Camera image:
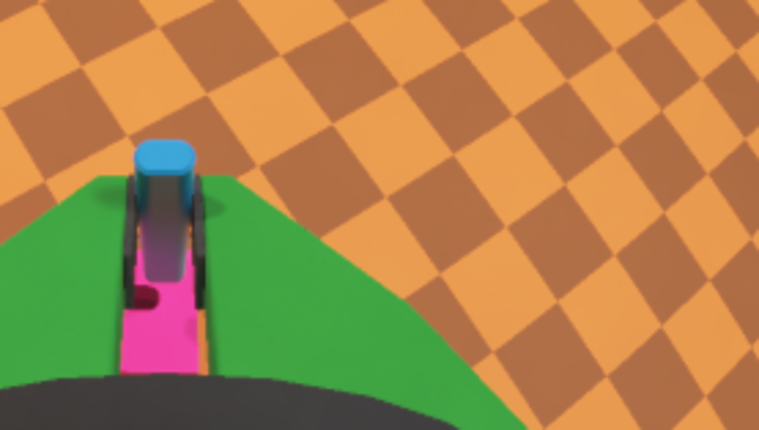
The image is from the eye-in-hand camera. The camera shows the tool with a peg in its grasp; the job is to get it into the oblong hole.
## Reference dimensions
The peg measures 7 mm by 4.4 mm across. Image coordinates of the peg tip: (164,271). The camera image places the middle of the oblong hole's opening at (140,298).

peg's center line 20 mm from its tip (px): (164,232)

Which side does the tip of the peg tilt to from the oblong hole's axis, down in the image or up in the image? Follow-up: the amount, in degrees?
0°

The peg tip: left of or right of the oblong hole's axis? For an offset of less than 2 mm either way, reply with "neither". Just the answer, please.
right

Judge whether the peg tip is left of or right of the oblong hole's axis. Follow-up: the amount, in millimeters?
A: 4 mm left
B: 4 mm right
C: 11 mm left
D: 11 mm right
B

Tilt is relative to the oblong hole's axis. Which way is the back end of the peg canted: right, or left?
It's canted left.
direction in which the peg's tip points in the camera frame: [0.00, 0.35, 0.94]
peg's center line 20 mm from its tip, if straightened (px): (169,231)
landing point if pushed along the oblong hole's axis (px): (161,293)
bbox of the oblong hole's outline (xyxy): [119, 285, 160, 311]

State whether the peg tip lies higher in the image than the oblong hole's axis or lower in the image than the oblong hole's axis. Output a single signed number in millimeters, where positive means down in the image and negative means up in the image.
-1
